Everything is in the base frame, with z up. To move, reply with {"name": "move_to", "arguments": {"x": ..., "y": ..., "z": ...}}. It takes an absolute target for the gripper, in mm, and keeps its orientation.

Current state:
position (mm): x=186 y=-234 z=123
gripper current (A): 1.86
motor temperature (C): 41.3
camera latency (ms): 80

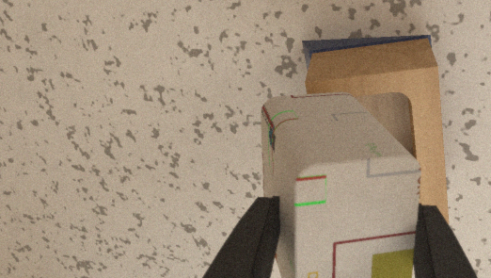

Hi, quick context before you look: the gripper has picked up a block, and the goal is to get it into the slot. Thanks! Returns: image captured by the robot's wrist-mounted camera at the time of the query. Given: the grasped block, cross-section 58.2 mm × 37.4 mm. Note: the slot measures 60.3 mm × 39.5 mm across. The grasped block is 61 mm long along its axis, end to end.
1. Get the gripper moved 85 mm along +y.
{"name": "move_to", "arguments": {"x": 186, "y": -149, "z": 123}}
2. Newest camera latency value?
80 ms
